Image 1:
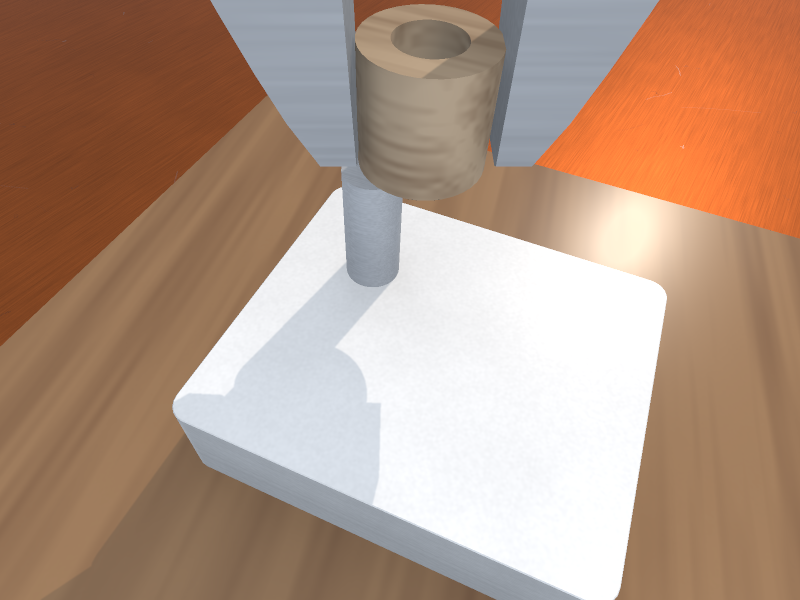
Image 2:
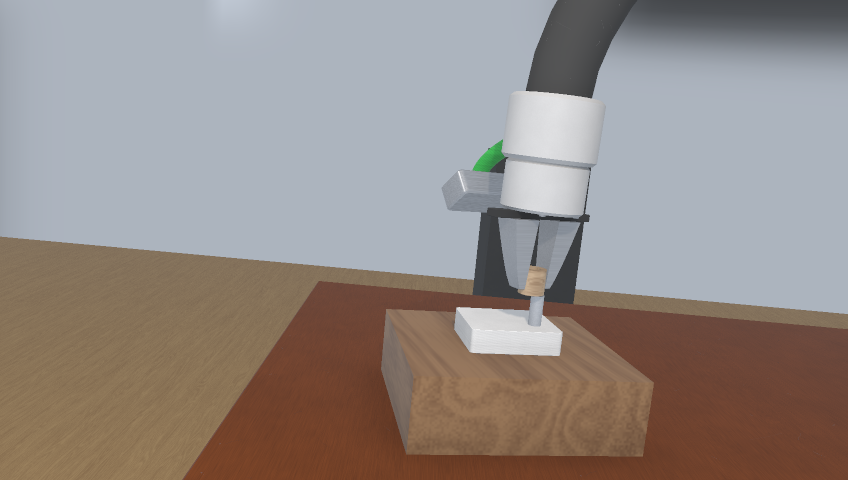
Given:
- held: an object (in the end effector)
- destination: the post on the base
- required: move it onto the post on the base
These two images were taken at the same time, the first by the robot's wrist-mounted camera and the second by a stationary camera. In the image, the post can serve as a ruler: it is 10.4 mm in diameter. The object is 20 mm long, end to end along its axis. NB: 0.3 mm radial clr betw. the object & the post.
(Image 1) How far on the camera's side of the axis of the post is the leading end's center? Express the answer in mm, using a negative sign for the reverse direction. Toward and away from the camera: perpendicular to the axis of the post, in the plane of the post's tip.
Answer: -0.4
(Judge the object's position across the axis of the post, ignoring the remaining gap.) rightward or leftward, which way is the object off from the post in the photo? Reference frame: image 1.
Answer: rightward
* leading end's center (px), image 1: (421, 159)
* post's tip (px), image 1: (372, 169)
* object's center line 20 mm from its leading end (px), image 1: (430, 39)
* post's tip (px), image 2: (537, 295)
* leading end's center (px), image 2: (530, 293)
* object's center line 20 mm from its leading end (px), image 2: (533, 268)
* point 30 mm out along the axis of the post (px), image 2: (542, 258)
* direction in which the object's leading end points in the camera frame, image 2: [-0.09, 0.98, 0.17]
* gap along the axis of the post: 2.0 mm
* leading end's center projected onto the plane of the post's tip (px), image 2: (530, 295)
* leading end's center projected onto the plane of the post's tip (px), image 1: (420, 169)
